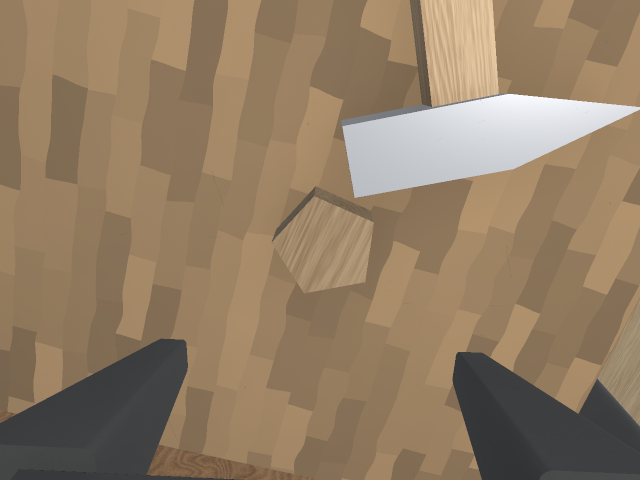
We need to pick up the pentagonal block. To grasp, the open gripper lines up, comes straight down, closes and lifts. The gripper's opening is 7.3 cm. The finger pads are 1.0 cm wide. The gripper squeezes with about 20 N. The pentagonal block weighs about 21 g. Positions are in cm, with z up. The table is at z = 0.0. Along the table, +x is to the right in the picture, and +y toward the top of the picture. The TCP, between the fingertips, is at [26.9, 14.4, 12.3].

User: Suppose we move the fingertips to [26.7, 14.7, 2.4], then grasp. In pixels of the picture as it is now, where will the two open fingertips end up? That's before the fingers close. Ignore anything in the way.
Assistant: [242, 231] and [396, 238]

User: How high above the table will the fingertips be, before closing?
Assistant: 2.4 cm

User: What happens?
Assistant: The fingers miss it, and close on air.
